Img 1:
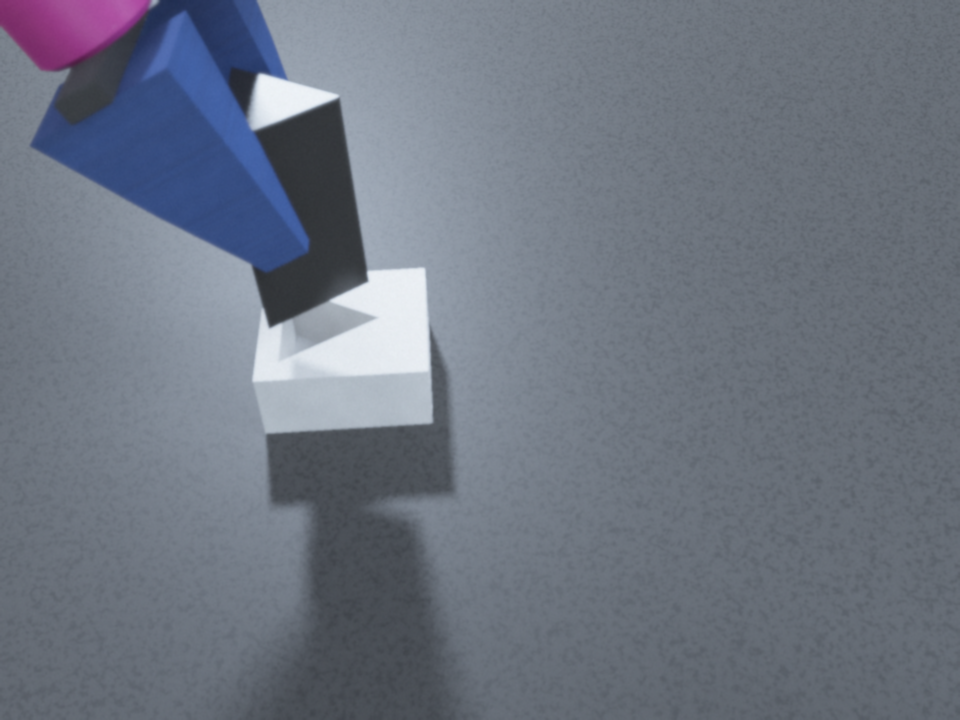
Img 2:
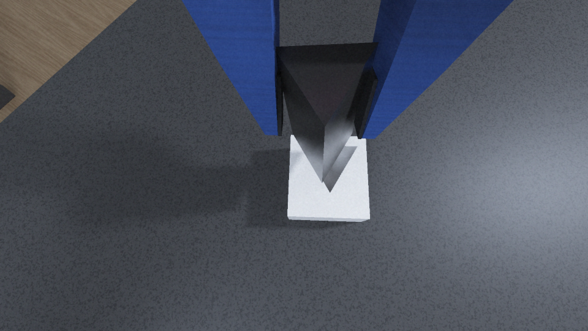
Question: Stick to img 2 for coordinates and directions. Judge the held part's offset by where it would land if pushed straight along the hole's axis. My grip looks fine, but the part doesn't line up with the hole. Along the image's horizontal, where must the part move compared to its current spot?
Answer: To the right of it.

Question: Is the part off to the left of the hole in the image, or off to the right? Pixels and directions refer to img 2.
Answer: It's off to the left.

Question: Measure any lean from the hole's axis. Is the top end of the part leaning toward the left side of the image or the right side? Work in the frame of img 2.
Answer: Left side
